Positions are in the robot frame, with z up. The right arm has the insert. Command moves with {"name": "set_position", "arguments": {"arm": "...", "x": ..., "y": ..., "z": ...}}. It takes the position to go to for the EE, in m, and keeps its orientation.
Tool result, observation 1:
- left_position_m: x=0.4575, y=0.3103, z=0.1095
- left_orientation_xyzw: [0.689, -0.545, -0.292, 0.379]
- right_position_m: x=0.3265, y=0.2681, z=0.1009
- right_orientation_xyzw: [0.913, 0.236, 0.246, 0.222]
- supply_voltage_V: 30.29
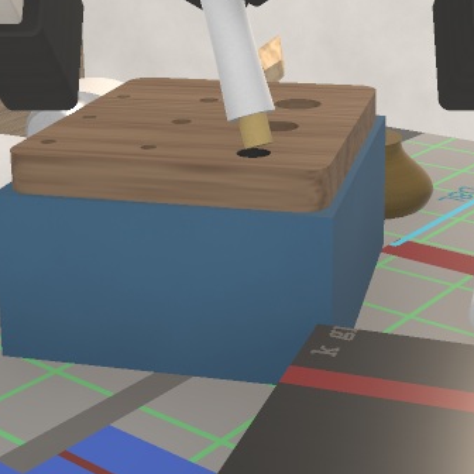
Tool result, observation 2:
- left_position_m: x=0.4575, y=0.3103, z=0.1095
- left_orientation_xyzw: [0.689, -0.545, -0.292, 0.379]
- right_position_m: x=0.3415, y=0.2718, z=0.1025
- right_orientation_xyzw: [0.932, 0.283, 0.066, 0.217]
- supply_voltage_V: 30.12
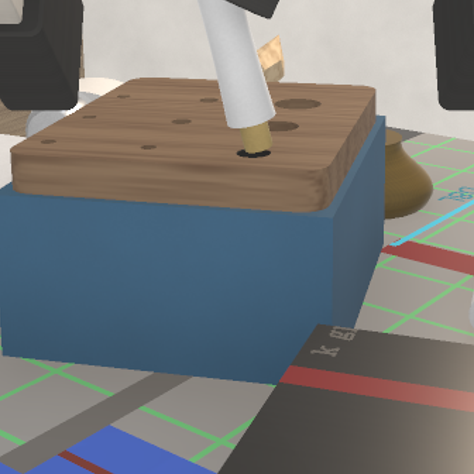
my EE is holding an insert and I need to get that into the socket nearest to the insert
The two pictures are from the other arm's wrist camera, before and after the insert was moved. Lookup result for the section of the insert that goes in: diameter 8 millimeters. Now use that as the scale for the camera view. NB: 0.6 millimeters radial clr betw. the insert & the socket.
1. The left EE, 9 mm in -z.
{"name": "set_position", "arguments": {"arm": "left", "x": 0.4575, "y": 0.3103, "z": 0.1005}}
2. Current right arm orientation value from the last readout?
[0.932, 0.283, 0.066, 0.217]
